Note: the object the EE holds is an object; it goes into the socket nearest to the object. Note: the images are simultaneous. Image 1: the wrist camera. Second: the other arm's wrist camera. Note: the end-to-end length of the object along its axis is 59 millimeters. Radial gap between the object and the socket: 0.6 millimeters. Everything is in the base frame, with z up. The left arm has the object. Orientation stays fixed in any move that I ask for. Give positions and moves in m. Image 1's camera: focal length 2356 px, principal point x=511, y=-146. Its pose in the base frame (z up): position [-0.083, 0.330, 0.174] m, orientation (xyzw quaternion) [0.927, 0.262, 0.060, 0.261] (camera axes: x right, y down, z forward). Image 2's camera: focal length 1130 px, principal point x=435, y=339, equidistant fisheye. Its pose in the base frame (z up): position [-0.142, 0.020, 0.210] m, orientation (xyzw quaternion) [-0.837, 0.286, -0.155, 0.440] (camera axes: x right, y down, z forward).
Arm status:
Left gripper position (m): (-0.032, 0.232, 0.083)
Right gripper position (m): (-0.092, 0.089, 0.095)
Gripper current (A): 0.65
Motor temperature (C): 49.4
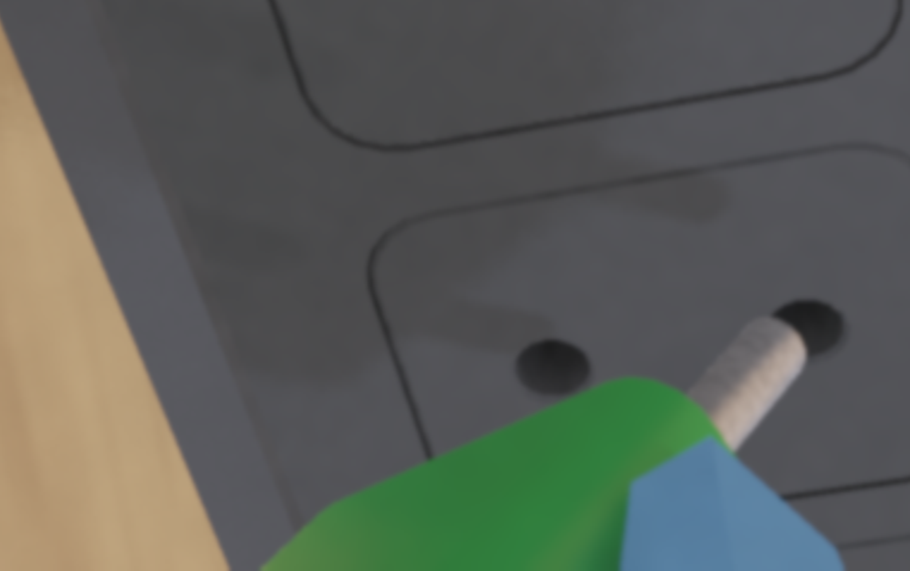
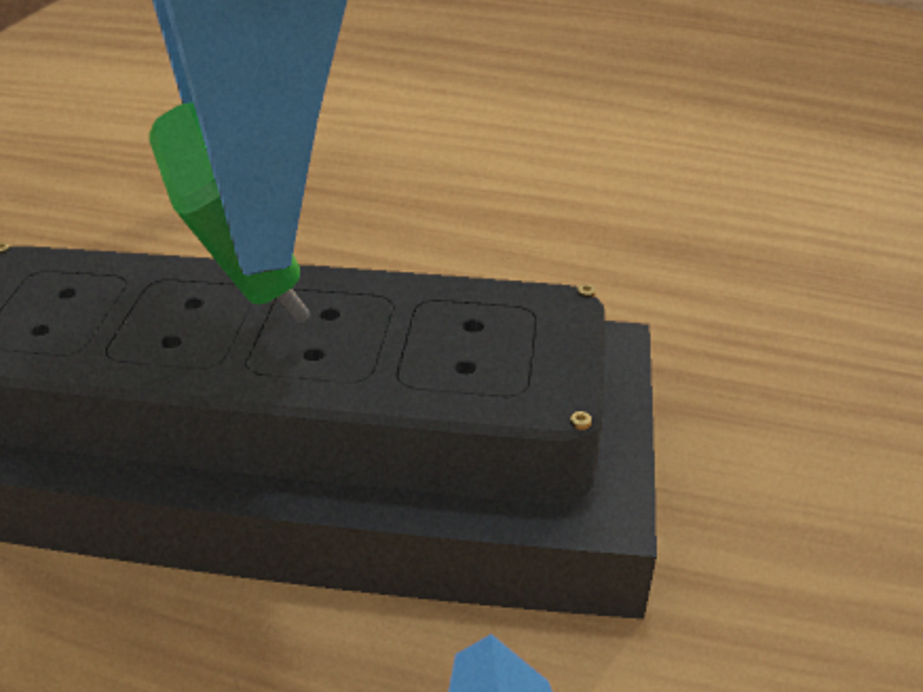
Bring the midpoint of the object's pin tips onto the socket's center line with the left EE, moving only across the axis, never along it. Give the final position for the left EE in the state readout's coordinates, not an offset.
(-0.027, 0.226, 0.083)
